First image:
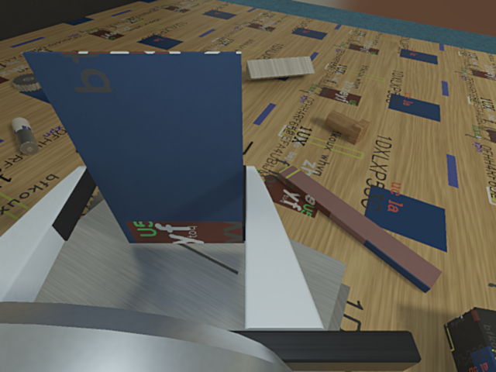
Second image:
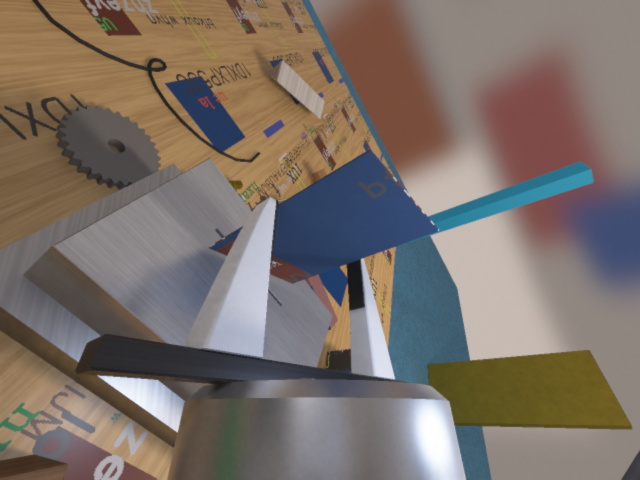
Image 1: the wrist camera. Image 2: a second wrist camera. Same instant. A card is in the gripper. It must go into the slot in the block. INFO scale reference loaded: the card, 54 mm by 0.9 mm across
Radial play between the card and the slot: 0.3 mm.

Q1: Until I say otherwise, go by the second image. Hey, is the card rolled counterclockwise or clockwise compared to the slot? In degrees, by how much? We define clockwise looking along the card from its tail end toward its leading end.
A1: 27 degrees counterclockwise
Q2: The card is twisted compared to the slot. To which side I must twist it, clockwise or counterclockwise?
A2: Clockwise
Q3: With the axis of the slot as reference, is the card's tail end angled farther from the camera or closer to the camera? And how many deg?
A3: 3 degrees closer
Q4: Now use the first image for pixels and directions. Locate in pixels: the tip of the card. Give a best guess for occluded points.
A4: (187, 242)
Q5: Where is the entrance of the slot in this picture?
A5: (187, 247)
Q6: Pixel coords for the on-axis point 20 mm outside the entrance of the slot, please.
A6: (183, 221)
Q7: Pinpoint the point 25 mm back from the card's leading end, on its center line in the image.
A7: (177, 209)
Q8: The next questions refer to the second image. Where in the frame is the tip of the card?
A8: (255, 267)
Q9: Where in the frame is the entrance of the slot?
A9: (251, 269)
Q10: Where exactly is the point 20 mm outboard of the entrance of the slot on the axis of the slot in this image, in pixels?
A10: (278, 258)
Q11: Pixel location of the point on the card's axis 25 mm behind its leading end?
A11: (289, 252)
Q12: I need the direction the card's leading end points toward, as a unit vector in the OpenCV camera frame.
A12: [-0.76, 0.34, 0.55]
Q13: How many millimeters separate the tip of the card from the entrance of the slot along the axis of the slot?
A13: 3.4 mm
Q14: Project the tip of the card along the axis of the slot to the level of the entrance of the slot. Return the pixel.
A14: (251, 269)
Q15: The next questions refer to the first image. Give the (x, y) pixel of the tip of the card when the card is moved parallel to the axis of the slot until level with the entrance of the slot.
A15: (187, 246)
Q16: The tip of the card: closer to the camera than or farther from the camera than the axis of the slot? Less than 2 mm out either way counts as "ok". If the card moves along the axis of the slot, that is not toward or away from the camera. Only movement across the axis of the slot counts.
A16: ok
